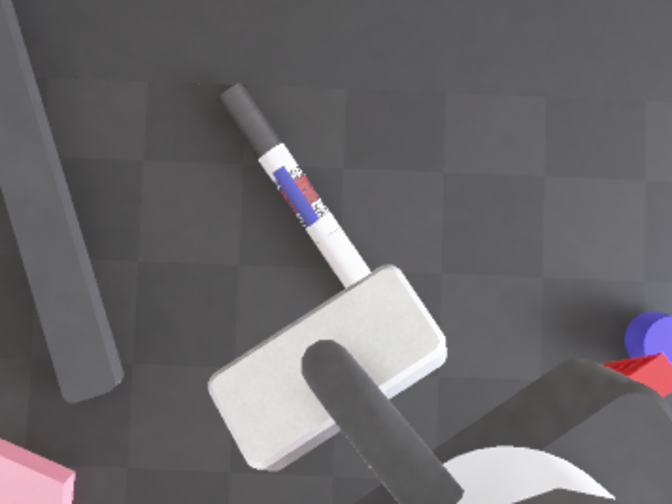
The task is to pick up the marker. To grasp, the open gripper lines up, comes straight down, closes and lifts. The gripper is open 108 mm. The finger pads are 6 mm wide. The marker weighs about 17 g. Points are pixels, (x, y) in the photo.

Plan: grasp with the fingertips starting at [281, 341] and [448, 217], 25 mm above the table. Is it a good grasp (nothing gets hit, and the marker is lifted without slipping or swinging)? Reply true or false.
false
